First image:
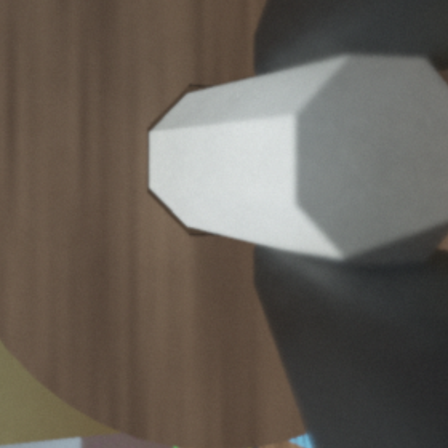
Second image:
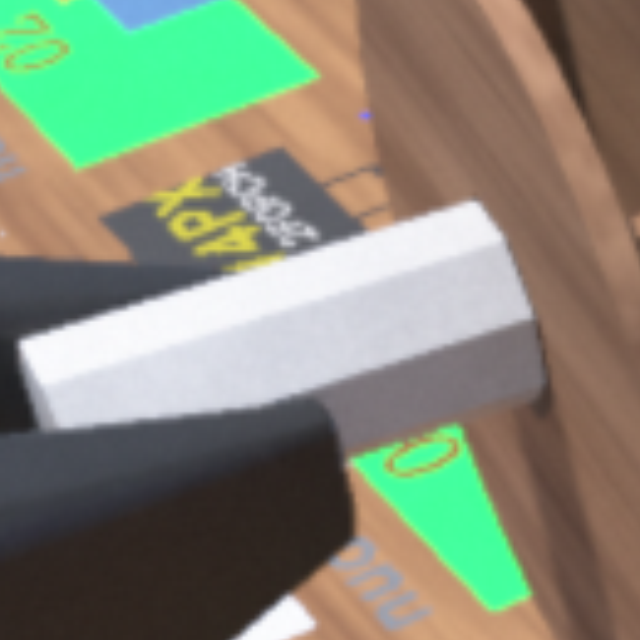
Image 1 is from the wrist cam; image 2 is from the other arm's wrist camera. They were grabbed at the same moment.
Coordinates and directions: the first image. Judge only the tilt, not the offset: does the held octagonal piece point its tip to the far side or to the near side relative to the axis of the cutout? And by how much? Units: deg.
0 degrees
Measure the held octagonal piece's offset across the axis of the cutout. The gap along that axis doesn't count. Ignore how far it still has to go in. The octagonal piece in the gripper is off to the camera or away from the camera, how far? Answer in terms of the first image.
To the camera, 1.0 mm.
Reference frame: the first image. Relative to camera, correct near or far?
Far
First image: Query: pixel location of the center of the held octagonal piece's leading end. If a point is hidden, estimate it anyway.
(212, 159)
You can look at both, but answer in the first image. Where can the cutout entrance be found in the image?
(219, 160)
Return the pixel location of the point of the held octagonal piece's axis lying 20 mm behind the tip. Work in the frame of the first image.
(273, 159)
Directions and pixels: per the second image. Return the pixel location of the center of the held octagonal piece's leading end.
(505, 301)
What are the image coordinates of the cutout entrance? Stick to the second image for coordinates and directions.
(508, 310)
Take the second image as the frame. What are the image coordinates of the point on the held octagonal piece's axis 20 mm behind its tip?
(304, 366)
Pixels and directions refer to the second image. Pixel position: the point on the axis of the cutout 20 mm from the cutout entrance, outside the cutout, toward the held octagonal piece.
(308, 374)
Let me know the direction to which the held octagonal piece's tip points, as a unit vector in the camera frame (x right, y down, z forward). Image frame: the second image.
[0.89, -0.35, 0.28]
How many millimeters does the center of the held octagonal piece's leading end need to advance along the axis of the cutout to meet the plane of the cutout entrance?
0.2 mm
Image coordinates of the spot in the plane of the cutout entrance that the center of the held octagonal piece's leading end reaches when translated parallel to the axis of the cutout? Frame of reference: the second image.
(506, 301)
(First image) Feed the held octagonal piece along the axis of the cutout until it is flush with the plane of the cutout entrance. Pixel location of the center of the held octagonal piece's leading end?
(212, 159)
